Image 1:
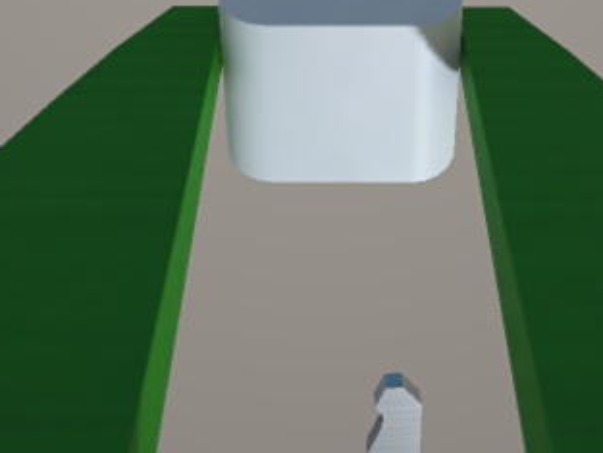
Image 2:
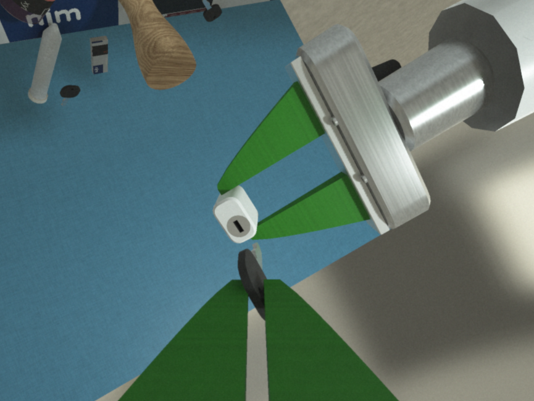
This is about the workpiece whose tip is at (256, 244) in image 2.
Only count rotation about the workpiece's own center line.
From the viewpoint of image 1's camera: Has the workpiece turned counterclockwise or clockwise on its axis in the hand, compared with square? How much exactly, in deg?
Clockwise, 26°
